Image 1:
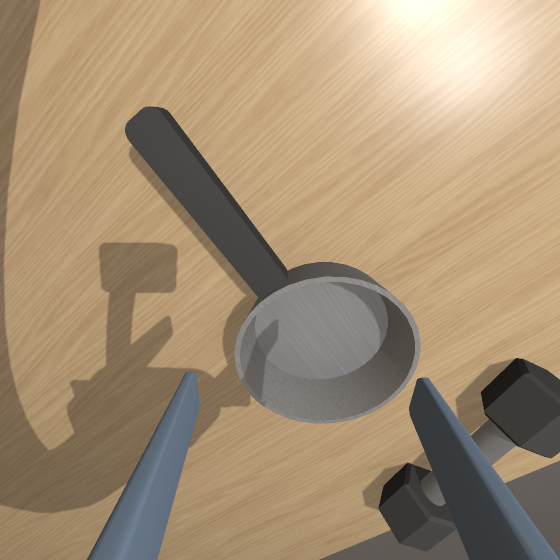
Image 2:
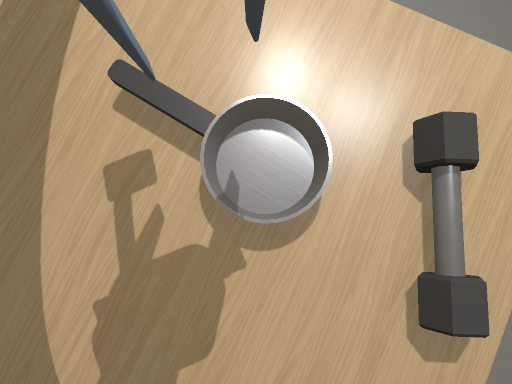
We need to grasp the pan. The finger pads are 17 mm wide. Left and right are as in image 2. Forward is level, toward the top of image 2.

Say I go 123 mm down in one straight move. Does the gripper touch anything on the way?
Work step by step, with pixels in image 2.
Path of the gripper's tip: (201, 51) to (220, 118)
Height above the table: 130 mm to 7 mm
After 91 mm, a finger hits the pan at (254, 98).
Answer: Yes.
